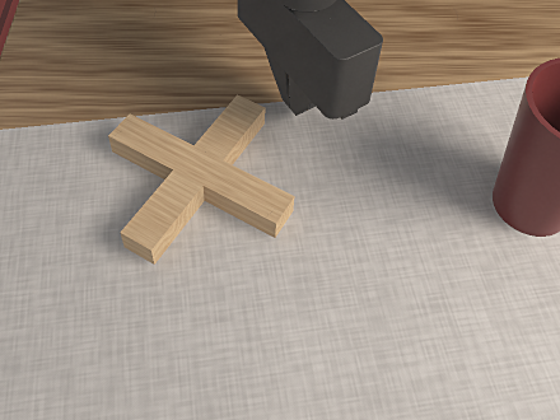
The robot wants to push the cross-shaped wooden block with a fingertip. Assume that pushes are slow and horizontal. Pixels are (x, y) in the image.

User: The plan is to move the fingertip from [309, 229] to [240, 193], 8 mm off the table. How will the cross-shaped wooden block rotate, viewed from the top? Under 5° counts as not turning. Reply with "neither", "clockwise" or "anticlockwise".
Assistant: neither
